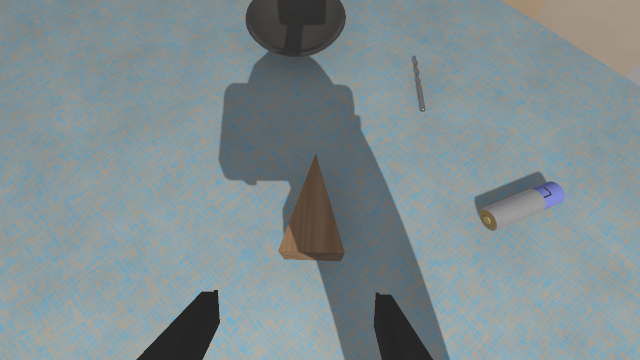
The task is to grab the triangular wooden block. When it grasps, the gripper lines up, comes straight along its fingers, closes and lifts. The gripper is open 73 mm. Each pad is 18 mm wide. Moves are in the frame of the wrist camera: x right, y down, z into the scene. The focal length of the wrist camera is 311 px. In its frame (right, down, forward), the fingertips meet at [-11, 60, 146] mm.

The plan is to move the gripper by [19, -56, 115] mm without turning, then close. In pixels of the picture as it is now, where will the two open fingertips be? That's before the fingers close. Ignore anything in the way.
[286, 184] and [373, 185]

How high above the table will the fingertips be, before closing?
30 mm

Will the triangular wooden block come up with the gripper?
Yes

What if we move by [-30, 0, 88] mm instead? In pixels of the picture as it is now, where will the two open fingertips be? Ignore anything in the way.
[217, 258] and [314, 260]

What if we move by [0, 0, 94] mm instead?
[258, 256] and [353, 258]
